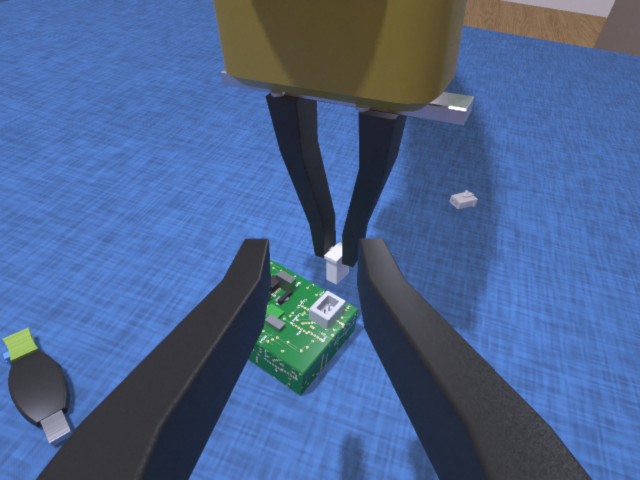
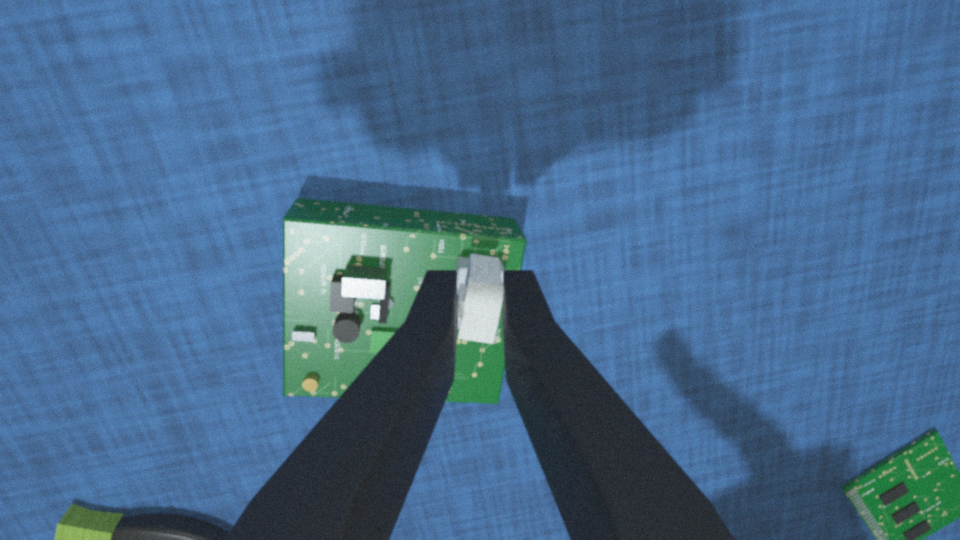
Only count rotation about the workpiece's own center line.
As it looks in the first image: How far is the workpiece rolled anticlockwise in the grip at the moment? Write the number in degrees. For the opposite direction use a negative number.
-10

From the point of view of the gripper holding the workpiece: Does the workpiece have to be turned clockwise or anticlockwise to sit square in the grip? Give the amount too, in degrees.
Anticlockwise, 10°

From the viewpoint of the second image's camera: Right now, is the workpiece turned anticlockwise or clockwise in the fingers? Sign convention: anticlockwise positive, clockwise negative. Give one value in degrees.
-10

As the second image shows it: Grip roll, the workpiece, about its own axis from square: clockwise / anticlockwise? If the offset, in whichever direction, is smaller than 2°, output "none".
Clockwise
